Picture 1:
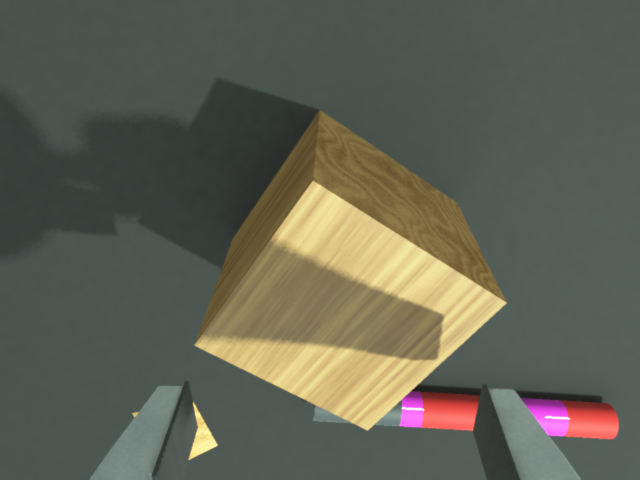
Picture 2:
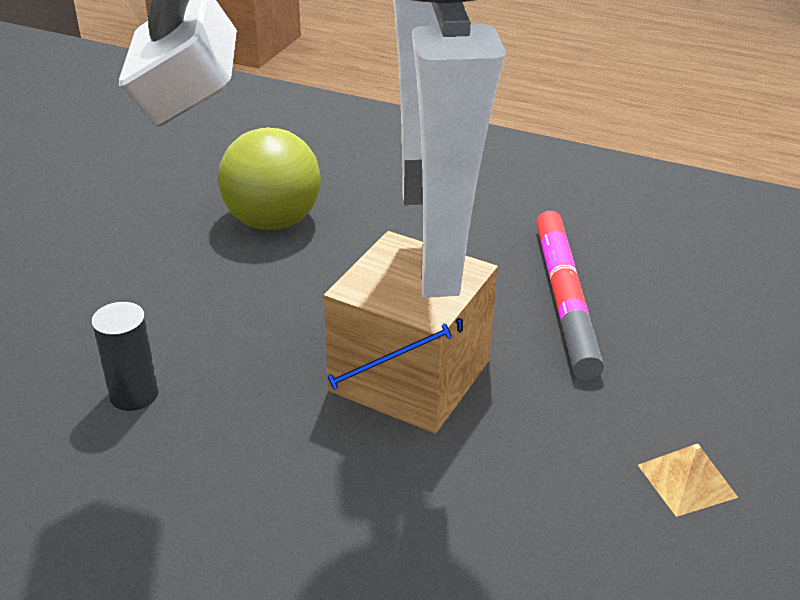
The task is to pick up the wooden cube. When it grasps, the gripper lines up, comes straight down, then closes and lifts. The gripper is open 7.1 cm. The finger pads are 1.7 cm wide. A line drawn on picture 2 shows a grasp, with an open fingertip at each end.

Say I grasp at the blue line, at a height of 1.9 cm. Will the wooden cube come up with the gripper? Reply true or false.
false

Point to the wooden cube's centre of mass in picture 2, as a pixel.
(411, 329)
